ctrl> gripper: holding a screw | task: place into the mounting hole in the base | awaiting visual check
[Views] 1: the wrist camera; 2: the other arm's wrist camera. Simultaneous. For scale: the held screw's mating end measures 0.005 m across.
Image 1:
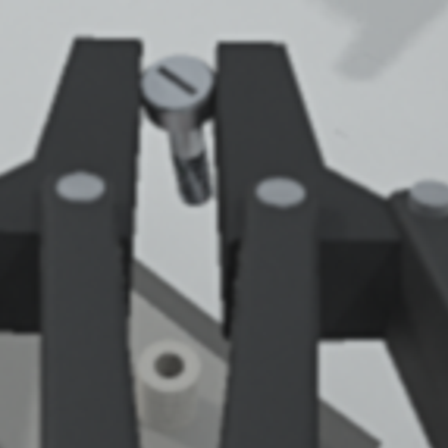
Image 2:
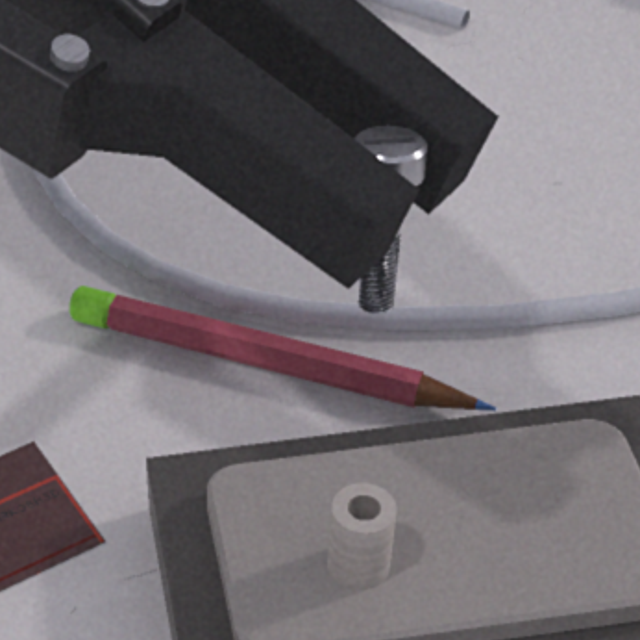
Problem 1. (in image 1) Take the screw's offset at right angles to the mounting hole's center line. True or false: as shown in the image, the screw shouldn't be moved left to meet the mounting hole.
False
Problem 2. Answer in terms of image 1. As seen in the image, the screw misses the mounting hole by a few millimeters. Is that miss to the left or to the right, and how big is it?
To the right, 2.6 mm
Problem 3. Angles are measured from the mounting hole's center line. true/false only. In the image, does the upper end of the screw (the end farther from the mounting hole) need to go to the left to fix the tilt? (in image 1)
false
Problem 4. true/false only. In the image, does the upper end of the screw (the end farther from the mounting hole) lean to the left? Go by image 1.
true
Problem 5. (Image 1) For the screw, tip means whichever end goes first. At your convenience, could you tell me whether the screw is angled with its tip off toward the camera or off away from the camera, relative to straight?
Away
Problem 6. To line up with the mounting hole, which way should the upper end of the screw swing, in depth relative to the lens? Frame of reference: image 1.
Away from the lens
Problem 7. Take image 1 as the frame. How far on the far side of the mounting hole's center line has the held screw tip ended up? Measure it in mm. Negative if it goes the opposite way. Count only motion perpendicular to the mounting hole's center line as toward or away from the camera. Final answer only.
0.3
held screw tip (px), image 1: x=195, y=193
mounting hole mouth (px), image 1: x=169, y=365
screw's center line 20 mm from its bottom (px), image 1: x=180, y=103
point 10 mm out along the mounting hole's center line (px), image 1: x=170, y=333
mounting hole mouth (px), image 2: x=364, y=507
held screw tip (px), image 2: x=375, y=305
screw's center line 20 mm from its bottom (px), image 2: x=387, y=172
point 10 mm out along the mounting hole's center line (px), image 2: x=368, y=466
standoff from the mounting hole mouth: 45.4 mm
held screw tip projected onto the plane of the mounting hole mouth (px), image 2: x=356, y=518
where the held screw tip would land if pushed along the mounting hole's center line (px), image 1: x=184, y=364
